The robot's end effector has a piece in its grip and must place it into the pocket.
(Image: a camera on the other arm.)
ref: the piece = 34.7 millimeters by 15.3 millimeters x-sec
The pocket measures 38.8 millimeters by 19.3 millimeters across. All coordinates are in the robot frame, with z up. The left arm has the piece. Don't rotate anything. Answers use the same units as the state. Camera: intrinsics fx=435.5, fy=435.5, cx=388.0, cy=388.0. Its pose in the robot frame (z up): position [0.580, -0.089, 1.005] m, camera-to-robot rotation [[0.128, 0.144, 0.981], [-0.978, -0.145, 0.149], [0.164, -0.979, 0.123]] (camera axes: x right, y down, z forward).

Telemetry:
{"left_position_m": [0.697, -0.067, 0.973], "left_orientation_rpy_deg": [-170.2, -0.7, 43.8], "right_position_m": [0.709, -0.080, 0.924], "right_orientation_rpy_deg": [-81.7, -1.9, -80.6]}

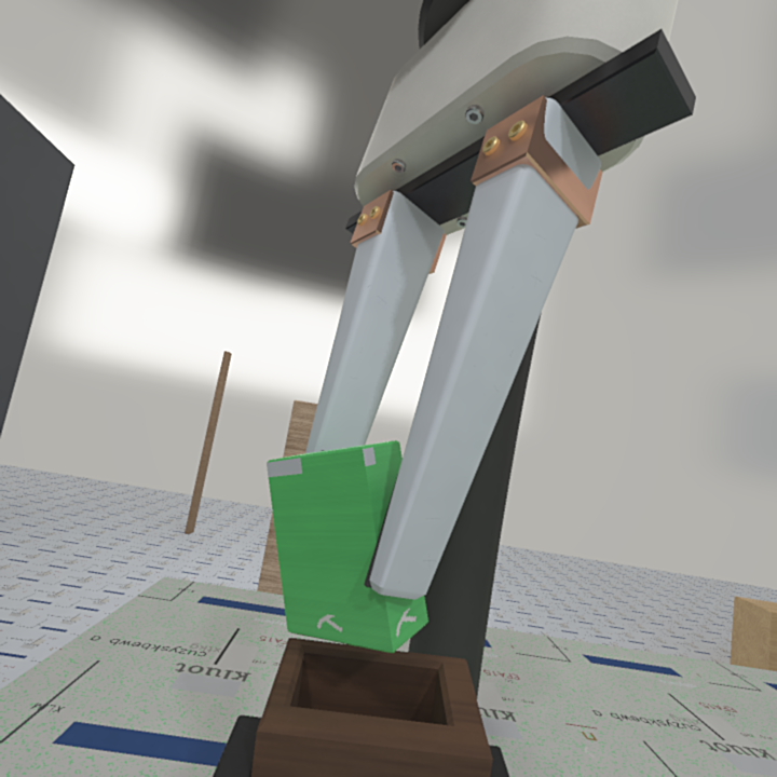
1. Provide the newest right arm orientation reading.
[-81.7, -1.9, -80.6]
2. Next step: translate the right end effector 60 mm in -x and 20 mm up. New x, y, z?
[0.649, -0.080, 0.944]
